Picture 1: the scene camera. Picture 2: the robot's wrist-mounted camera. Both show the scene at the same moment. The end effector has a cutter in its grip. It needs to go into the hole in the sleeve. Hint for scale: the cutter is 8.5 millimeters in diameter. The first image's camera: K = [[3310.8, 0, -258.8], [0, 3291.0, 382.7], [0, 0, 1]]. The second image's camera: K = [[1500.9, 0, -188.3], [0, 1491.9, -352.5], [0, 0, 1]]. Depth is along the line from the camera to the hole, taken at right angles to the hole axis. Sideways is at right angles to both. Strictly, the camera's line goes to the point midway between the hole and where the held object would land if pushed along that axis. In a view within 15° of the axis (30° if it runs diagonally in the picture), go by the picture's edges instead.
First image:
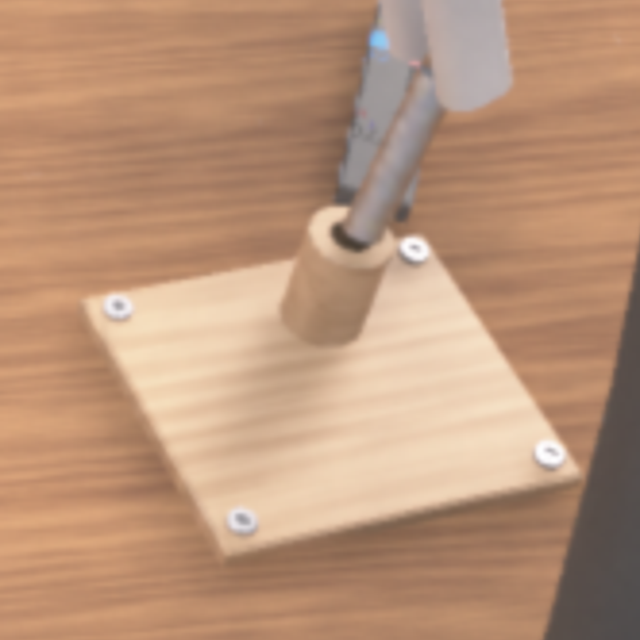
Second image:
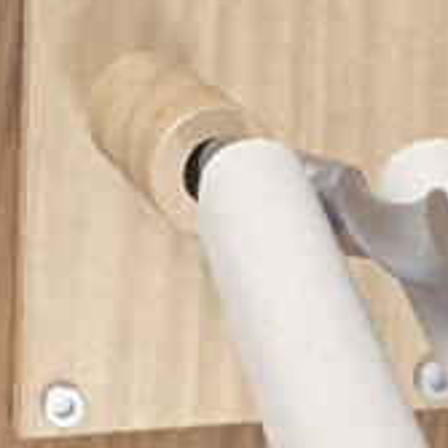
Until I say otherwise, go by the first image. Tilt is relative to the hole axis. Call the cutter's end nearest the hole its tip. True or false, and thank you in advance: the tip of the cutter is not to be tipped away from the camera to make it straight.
False
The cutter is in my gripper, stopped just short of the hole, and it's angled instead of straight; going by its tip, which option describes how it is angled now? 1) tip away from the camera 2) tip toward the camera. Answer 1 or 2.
2
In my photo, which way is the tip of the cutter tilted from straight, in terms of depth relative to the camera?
Toward the camera
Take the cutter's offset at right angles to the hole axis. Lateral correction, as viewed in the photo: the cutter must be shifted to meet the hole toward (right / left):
Left
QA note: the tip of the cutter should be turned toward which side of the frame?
Right
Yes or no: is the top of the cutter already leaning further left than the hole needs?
no
